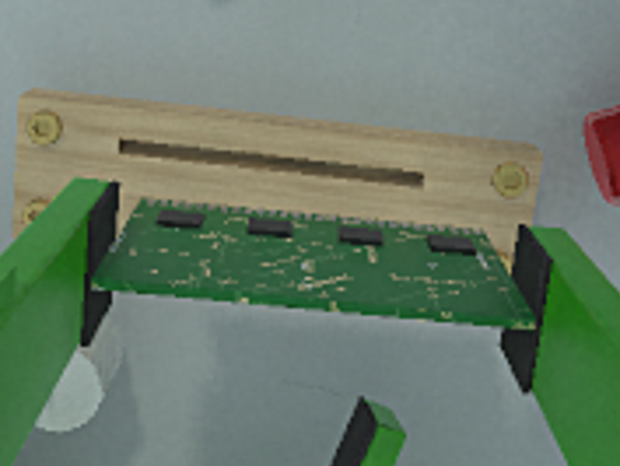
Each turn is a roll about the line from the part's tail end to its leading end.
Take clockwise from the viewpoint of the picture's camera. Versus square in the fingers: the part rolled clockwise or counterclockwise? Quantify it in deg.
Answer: counterclockwise, 1°
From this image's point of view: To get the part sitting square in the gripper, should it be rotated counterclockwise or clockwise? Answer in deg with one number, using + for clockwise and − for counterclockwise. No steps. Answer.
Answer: 1
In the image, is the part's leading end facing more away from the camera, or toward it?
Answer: away
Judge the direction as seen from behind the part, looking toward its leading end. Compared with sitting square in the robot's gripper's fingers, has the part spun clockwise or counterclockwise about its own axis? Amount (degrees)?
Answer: counterclockwise, 1°
